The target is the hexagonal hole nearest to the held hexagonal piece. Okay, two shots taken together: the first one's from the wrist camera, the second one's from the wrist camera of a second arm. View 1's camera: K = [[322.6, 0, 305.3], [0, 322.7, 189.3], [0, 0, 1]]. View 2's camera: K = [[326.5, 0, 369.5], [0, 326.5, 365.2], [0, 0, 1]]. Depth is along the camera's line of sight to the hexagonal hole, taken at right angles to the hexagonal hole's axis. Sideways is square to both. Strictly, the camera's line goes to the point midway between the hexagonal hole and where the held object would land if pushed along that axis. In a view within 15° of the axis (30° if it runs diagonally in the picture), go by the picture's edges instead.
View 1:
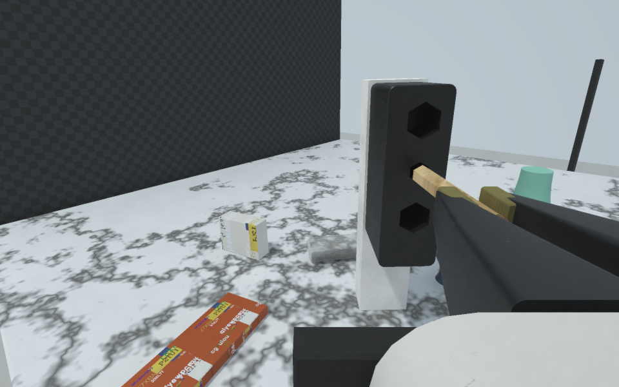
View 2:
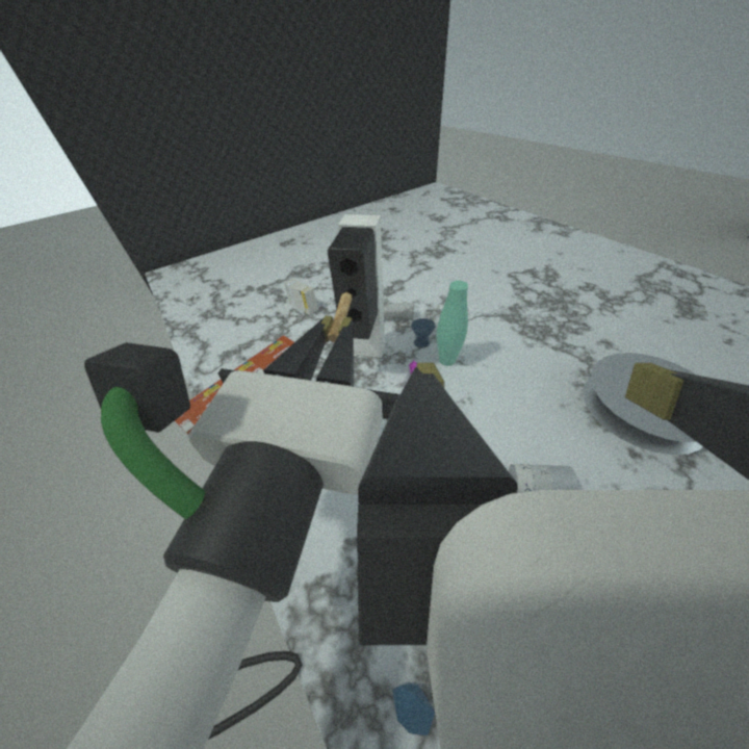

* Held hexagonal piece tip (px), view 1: (421, 174)
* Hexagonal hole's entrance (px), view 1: (419, 172)
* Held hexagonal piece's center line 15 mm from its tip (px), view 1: (434, 184)
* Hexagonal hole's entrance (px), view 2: (351, 293)
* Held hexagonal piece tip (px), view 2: (346, 296)
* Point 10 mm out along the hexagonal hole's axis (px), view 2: (349, 298)
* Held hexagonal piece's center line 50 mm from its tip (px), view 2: (335, 331)
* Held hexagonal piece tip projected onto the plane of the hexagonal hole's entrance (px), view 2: (349, 291)
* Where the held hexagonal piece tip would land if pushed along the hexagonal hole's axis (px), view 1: (415, 169)
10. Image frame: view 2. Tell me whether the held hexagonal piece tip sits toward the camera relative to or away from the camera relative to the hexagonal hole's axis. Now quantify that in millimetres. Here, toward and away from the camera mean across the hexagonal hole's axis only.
Toward, 0.5 mm
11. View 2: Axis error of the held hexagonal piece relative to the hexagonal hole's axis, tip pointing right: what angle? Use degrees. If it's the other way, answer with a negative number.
-4
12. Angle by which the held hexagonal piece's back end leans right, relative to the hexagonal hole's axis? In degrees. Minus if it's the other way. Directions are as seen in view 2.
4
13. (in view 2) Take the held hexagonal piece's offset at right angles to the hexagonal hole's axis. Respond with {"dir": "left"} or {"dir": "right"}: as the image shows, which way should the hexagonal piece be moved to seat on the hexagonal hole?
{"dir": "right"}
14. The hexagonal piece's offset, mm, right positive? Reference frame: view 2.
-2.7 mm
